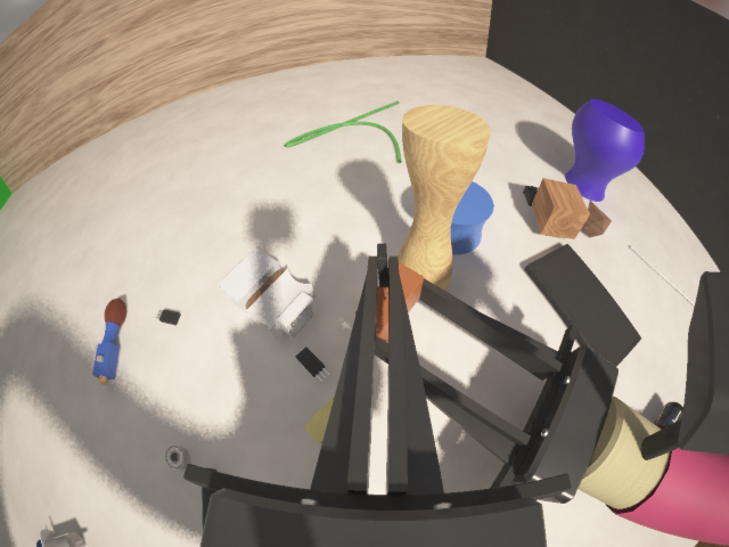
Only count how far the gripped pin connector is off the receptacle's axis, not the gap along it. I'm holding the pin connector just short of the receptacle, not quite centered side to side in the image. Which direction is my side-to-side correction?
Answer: Rightward.
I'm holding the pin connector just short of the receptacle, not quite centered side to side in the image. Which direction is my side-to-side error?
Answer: Leftward.
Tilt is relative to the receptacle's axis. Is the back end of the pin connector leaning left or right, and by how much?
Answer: Left, 4°
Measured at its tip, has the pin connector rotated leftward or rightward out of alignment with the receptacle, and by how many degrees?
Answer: Rightward, 4°
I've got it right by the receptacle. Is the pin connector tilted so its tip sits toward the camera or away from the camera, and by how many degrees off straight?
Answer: Tip toward the camera, 9°
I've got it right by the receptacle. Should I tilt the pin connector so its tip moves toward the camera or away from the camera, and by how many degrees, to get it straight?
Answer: Tip away from the camera, 9°
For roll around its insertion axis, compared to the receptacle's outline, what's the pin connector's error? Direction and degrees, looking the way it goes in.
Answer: Counterclockwise 36°
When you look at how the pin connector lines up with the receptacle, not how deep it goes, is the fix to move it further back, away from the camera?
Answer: No
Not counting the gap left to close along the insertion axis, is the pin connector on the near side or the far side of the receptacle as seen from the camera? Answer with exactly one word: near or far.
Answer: far
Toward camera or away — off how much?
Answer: 1.3 mm away from the camera.
